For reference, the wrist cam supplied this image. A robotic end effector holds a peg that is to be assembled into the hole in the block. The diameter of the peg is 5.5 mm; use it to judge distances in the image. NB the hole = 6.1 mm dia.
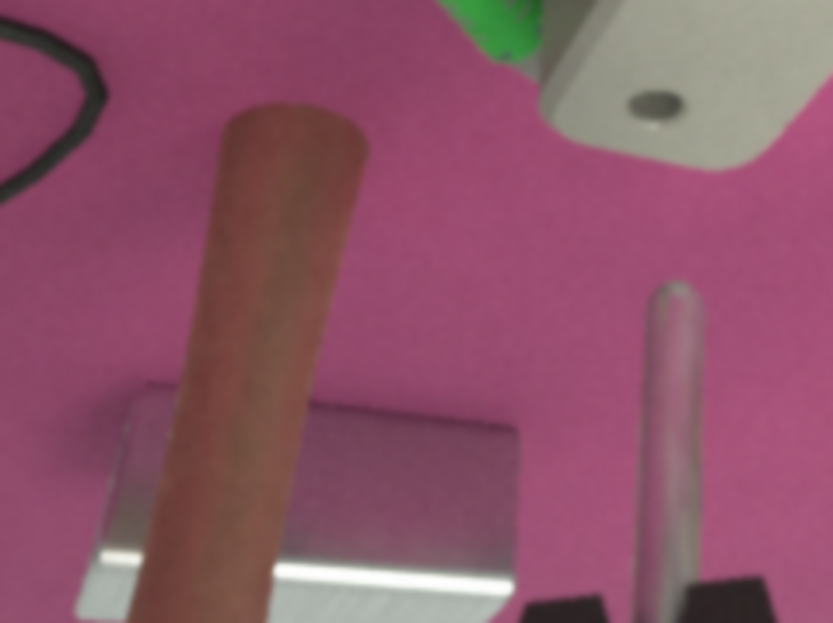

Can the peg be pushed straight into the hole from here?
No. Swing the peg's tail end 5 deg right and 5 deg to the near side, pivoting on its tip. Shift the peg 1 mm left and 4 mm to the far side. Then guide it straight in.
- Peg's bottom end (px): [675, 282]
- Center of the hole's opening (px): [655, 110]
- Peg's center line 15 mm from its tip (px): [670, 453]
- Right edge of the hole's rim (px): [683, 108]
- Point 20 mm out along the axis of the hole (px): [662, 281]
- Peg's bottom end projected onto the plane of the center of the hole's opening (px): [666, 88]
